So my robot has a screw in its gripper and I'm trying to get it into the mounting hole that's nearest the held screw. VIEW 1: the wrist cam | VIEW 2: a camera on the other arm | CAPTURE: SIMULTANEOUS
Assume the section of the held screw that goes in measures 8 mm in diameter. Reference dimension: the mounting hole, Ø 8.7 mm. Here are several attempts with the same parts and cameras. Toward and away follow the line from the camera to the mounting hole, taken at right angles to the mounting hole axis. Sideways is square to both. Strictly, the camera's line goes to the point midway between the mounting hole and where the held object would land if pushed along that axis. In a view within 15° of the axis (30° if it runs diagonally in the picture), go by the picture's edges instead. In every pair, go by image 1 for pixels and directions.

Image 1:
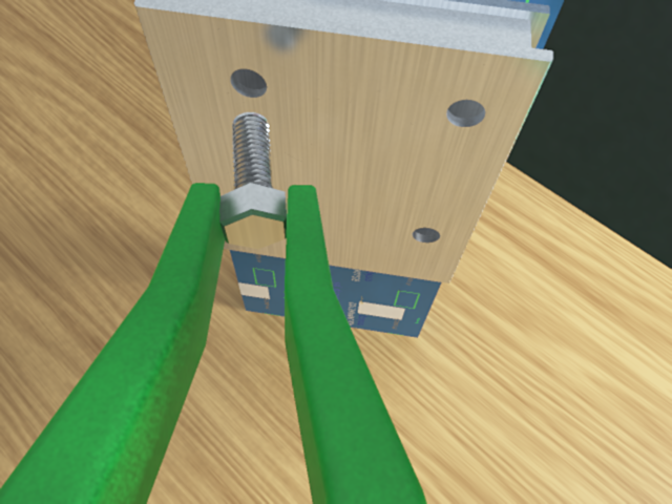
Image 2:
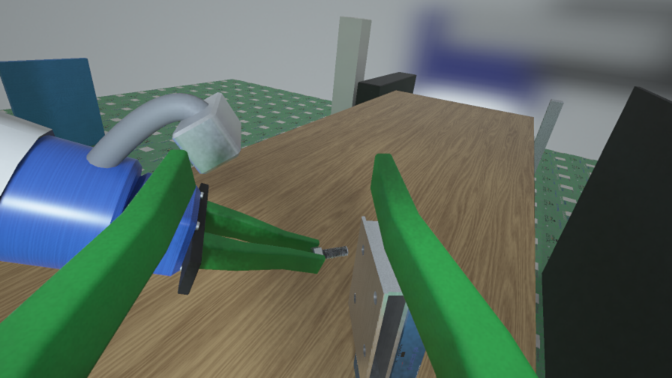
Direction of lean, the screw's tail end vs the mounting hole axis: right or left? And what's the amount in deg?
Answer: Right, 14.9 degrees
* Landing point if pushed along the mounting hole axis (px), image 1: [265, 78]
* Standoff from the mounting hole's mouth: 14.3 mm

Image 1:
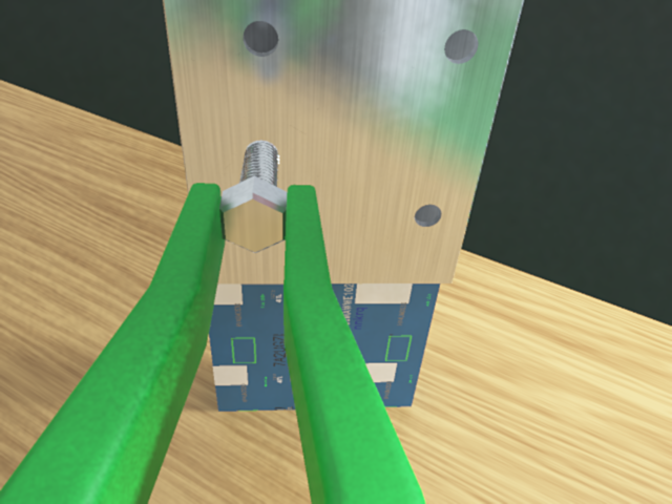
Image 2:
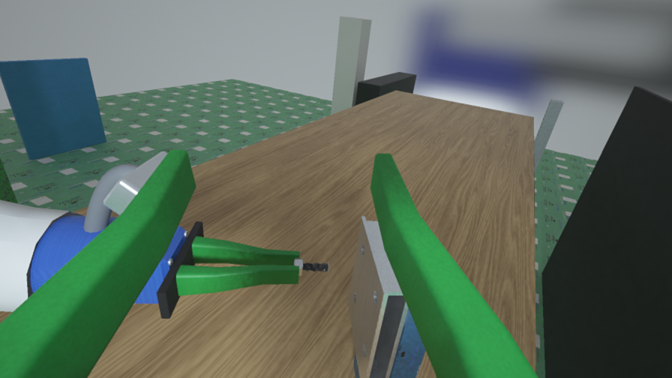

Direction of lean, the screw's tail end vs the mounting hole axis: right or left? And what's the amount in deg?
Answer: Left, 1.0 degrees
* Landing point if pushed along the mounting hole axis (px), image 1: [265, 106]
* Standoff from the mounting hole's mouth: 26.4 mm

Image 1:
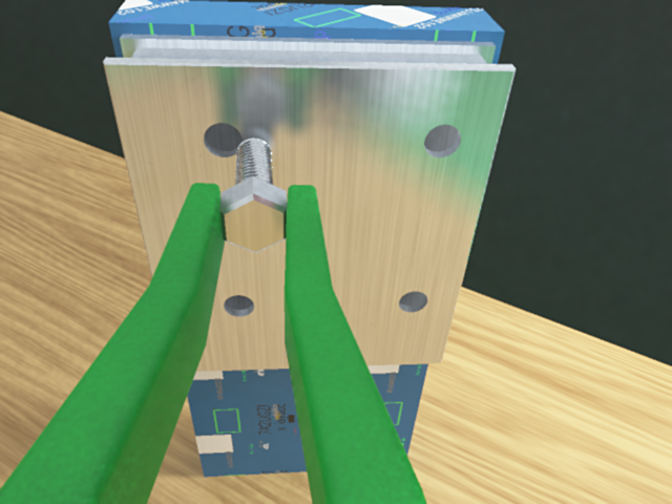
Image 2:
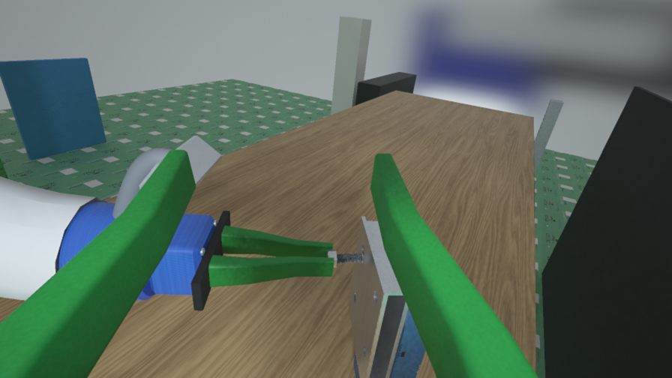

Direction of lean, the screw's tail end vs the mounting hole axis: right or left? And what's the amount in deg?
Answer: Right, 2.7 degrees

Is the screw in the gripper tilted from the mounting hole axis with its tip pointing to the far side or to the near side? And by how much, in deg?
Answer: Near side, 0.5 degrees
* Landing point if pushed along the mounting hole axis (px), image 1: [254, 149]
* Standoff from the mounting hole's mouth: 1.5 mm
